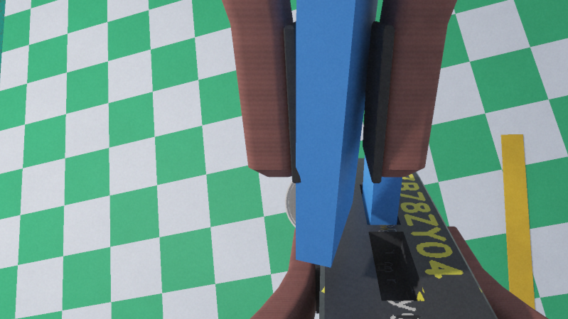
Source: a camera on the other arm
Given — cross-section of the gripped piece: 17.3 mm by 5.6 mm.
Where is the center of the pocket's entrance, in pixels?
x=393, y=261
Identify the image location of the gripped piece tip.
x=327, y=228
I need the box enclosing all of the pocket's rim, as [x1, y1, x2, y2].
[368, 231, 427, 300]
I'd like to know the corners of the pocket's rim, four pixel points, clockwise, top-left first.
x=368, y=231, x=403, y=231, x=427, y=300, x=381, y=300
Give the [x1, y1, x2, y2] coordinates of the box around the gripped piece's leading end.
[295, 197, 352, 268]
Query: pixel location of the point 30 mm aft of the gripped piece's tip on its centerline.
x=341, y=36
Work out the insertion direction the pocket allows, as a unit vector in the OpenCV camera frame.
[0.00, 0.86, 0.50]
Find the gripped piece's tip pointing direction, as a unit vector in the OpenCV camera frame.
[-0.06, 0.80, 0.59]
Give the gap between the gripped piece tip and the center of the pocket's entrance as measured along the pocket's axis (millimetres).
7 mm
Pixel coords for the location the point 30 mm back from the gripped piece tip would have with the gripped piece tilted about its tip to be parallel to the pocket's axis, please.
x=327, y=32
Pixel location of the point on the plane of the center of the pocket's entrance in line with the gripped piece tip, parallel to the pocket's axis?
x=327, y=259
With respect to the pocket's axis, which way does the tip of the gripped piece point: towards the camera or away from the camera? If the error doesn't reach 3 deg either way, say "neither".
Away
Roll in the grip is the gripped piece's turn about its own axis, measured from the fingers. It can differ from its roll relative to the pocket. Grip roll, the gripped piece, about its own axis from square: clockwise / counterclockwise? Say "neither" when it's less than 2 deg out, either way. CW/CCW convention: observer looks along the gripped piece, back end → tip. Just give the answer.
Clockwise
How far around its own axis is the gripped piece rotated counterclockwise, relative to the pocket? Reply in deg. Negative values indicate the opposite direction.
-14
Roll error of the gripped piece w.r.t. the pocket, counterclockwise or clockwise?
Clockwise
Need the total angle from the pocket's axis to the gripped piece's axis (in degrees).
7 deg
